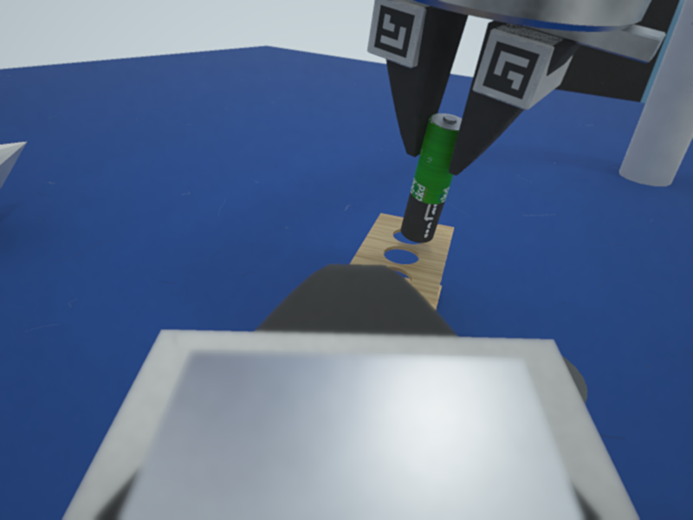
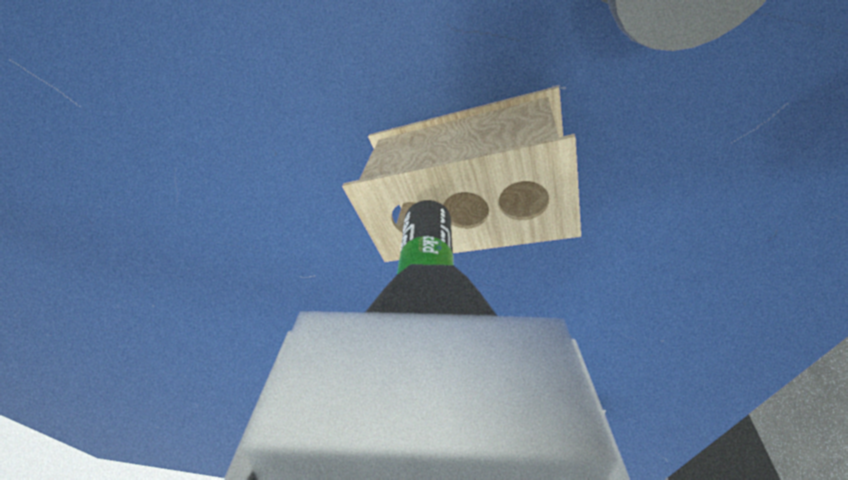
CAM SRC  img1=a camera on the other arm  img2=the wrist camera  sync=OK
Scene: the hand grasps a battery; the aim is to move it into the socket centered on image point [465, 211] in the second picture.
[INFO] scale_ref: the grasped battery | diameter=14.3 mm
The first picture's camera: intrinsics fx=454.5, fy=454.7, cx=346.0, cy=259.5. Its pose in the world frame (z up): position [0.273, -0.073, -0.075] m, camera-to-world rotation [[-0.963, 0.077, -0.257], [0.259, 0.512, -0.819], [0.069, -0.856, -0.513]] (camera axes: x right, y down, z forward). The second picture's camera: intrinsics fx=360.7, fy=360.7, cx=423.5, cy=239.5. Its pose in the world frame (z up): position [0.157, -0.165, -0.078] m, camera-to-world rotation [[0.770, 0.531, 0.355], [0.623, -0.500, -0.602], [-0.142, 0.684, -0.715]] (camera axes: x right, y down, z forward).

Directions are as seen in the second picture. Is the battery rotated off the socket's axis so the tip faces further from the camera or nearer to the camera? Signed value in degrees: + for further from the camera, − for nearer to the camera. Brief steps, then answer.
If it were straight, the battery would be seen about 41° from end-on
It's seen about 32° from end-on
Its tail end leans 41 - 32 = 9° nearer to the camera, so its tip points further from the camera
Final answer: 9
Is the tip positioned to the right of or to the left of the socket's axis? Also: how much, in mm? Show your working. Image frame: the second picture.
Tip at (428, 219), socket at (465, 211)
Gap along the axis ≈ 5.9 mm
Pushed straight in, it lands at (430, 207)
Its miss has a component of 35.1 px to the left
Scale that way ≈ 3.12 px/mm
Offset = 35.1 / 3.12 = 11.2 mm
Final answer: Left, 11.2 mm
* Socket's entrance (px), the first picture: (401, 254)
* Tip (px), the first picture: (416, 232)
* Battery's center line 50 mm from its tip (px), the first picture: (449, 121)
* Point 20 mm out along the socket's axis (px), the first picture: (408, 210)
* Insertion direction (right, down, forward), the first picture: [-0.07, 0.86, 0.51]
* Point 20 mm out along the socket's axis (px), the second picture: (461, 256)
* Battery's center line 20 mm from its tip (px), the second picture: (426, 259)
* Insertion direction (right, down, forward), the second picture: [0.14, -0.68, 0.72]
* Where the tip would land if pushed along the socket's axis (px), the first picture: (414, 245)
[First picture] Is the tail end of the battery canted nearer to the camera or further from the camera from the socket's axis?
Nearer
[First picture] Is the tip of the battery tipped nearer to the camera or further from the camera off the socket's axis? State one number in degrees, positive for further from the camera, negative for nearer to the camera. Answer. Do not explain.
9
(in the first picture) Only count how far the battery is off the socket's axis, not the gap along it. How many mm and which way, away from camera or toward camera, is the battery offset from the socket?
10.1 mm away from the camera.
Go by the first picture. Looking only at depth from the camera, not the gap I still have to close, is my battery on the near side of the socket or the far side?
It's on the far side.
